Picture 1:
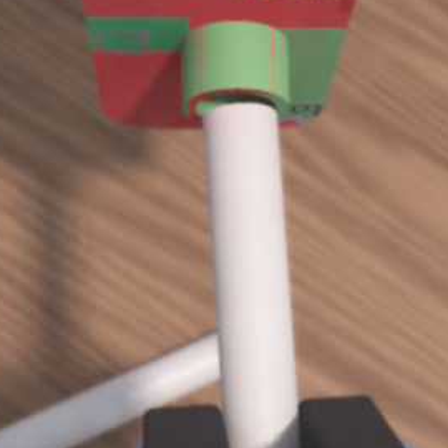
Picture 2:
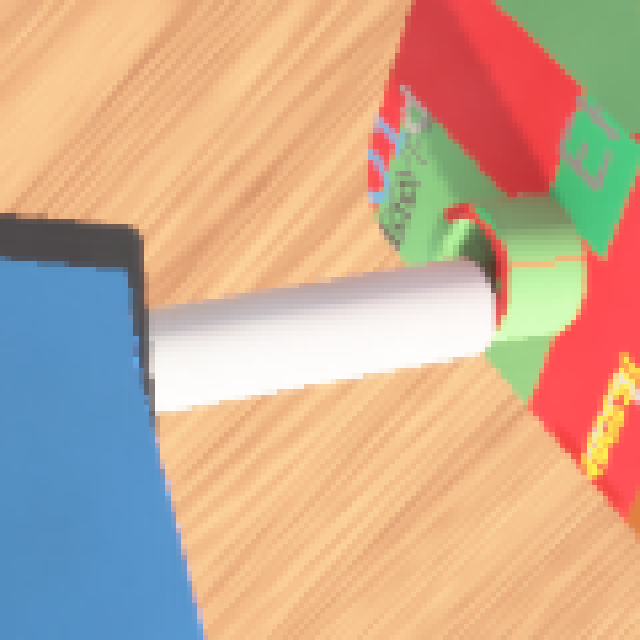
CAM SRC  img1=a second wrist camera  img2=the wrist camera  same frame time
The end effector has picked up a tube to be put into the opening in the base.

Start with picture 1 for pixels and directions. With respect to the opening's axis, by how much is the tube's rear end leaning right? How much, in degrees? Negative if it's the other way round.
2.8
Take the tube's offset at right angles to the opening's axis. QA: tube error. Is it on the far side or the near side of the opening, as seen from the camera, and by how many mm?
Near side, 3.8 mm
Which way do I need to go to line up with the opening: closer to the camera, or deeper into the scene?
Deeper into the scene.
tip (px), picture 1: (239, 117)
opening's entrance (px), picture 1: (236, 108)
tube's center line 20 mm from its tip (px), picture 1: (252, 298)
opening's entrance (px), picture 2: (467, 273)
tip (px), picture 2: (466, 305)
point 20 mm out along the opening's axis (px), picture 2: (259, 299)
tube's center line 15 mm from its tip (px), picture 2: (306, 333)
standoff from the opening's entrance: 2.4 mm
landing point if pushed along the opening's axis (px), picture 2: (491, 302)
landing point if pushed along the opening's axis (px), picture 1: (239, 95)
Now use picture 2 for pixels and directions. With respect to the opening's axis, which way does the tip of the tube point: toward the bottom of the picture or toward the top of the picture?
up
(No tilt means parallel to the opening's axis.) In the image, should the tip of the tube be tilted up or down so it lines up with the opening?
down
